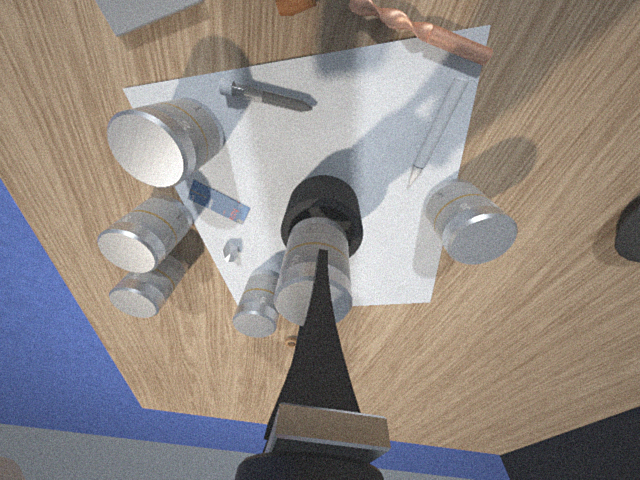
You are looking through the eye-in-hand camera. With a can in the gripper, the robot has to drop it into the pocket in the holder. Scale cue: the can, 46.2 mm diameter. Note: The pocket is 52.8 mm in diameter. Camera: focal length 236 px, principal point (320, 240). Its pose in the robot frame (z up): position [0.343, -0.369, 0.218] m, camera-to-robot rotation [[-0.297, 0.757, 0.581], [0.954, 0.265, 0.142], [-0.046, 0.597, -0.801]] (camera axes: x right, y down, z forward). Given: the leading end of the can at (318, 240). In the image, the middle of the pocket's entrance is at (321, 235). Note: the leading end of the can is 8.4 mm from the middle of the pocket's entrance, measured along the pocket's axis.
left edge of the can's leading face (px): (291, 238)
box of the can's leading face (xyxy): [292, 218, 345, 260]
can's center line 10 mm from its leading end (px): (317, 248)
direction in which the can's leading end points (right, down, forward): [0.05, -0.60, 0.80]
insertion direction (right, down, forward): [0.05, -0.60, 0.80]
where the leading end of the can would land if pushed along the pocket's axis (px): (318, 234)
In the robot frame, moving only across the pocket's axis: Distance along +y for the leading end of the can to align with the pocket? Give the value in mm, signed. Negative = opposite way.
2
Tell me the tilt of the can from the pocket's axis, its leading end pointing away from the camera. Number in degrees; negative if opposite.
0.0
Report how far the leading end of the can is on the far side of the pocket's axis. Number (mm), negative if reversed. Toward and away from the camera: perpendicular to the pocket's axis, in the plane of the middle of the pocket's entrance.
-1
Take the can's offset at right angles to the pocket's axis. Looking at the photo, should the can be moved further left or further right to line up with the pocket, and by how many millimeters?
Further right, 2 mm
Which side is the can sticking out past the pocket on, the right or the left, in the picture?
left
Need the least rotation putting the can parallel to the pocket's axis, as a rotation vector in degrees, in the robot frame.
[0, 0, 0]
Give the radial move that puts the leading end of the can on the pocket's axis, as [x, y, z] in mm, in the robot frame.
[0.0, 2.5, 0.0]
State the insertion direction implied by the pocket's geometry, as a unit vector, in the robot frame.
[0.00, 0.00, -1.00]
